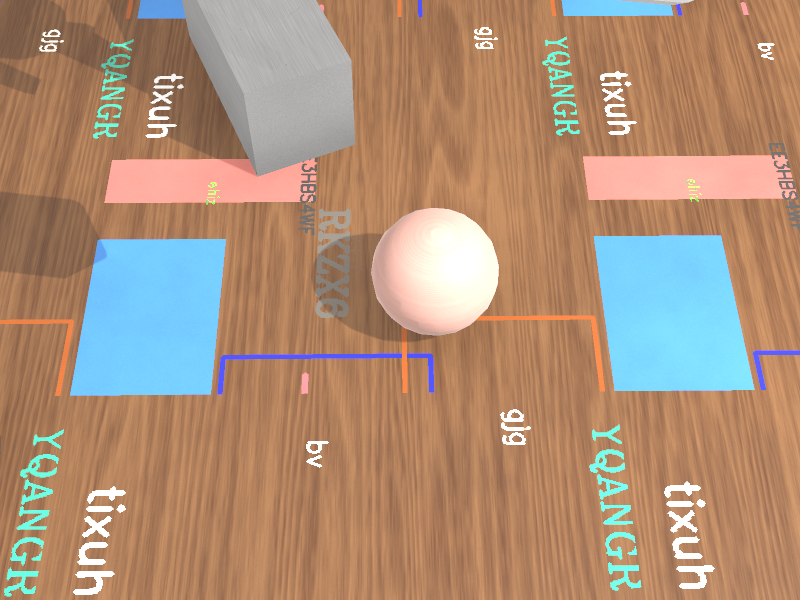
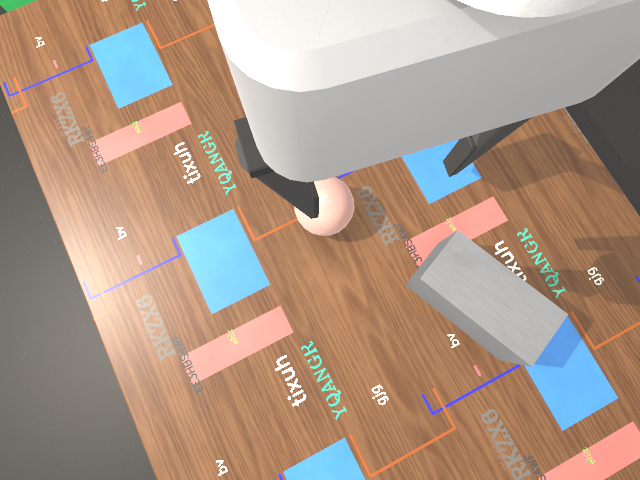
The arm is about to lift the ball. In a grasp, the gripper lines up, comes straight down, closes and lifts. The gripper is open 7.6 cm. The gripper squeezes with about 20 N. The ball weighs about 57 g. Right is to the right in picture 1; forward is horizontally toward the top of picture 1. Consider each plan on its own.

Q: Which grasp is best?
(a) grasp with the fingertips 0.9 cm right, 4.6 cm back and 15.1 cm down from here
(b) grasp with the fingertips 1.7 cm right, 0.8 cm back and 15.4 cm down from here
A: (a)
